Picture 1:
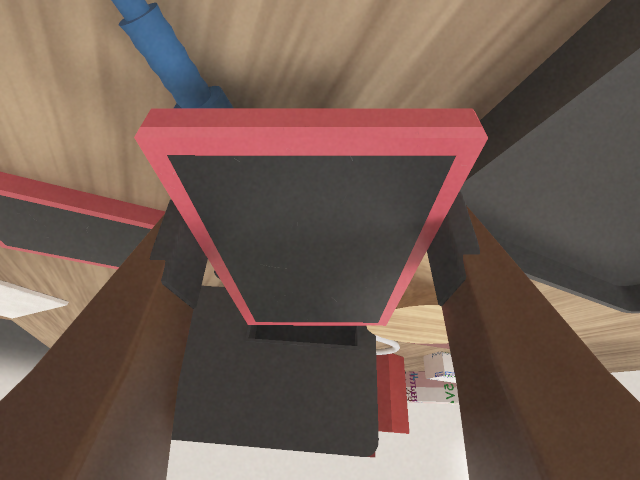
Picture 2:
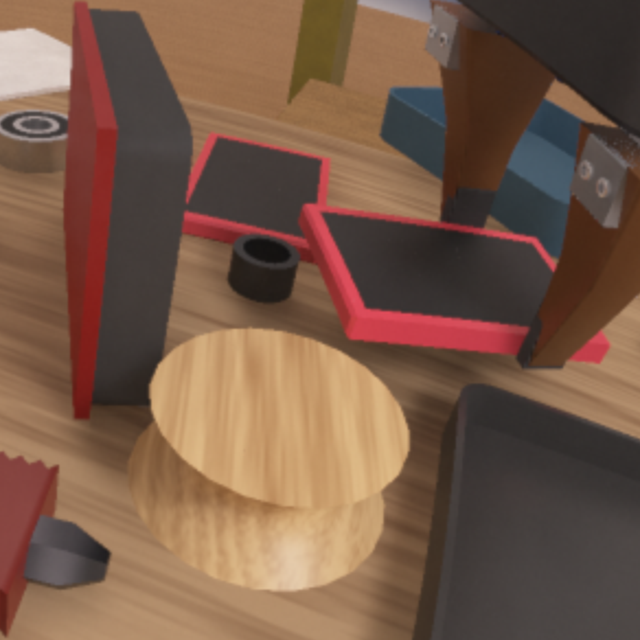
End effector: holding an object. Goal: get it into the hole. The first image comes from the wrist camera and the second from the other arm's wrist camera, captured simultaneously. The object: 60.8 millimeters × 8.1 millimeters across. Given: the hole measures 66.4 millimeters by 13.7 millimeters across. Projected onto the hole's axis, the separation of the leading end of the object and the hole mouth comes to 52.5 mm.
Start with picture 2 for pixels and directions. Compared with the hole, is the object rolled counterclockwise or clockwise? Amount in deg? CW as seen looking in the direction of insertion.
4° counterclockwise

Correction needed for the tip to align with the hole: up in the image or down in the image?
Down

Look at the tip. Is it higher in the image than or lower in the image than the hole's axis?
Higher

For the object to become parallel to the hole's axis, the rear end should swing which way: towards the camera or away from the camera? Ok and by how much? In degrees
1° towards

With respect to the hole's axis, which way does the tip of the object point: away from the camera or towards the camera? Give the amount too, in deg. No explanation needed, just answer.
1° towards

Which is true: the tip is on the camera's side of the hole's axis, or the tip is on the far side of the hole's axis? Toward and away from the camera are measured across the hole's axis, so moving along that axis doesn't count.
Camera's side

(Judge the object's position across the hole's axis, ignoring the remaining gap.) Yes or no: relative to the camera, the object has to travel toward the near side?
No
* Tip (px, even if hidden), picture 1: (317, 317)
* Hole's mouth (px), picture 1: (303, 330)
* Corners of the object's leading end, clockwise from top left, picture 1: (253, 311), (381, 311), (382, 323), (251, 323)
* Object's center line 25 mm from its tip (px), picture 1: (316, 294)
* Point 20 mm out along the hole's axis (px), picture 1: (301, 320)
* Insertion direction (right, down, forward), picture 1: [0.01, 0.54, 0.84]
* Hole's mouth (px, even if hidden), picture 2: (150, 260)
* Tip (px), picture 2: (322, 264)
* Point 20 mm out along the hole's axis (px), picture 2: (212, 263)
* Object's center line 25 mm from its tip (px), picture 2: (393, 273)
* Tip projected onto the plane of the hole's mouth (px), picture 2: (157, 255)
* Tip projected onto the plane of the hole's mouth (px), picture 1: (318, 345)
